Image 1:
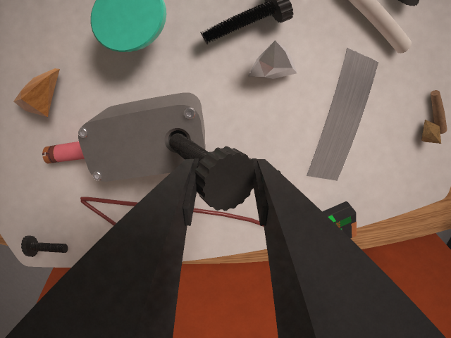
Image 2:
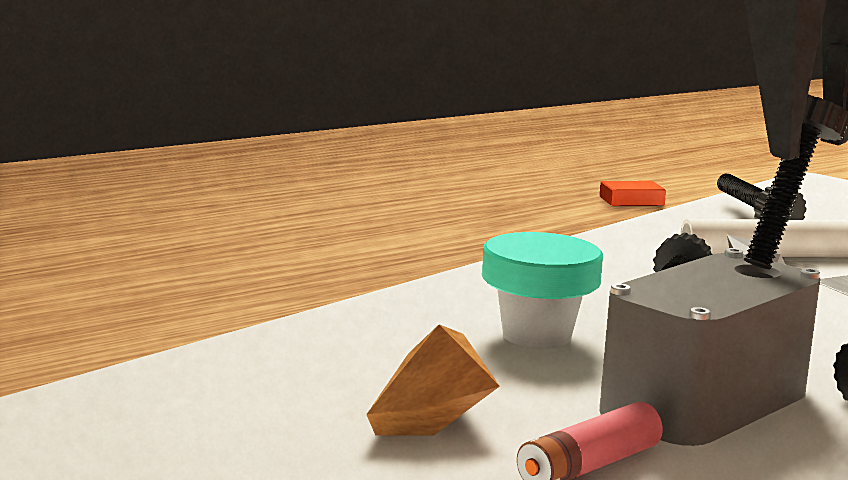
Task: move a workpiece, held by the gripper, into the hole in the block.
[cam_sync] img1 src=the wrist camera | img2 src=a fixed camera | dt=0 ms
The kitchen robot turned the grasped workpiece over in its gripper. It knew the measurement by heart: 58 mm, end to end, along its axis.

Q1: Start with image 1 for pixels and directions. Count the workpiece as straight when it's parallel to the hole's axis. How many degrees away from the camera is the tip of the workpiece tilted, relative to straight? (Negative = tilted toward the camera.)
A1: 10.7°

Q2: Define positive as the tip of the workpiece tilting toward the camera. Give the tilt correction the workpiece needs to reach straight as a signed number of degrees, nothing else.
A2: 10.7

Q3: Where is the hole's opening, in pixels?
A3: (177, 140)

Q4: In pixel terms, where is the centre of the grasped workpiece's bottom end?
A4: (177, 141)

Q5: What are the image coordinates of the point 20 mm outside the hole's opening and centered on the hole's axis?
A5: (173, 154)

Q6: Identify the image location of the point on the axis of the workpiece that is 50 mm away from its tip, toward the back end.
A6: (221, 175)

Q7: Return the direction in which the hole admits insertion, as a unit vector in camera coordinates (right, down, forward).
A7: [-0.08, -0.46, 0.89]

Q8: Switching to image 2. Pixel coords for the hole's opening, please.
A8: (757, 271)

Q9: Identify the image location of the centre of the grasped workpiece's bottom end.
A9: (757, 264)

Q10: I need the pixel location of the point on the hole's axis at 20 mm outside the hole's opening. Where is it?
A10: (764, 213)

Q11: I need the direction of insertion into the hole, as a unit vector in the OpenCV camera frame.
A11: [-0.05, 0.96, 0.28]

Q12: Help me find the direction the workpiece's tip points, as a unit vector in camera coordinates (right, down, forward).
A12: [-0.36, 0.93, -0.05]

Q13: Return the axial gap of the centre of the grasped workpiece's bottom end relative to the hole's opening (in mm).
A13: 2.1 mm

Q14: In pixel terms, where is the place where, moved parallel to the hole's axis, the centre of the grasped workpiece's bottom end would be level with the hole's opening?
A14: (756, 270)

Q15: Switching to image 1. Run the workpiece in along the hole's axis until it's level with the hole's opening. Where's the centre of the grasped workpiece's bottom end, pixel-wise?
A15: (177, 139)

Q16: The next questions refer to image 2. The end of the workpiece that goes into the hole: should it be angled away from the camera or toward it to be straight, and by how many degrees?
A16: Away from the camera, 22.7°
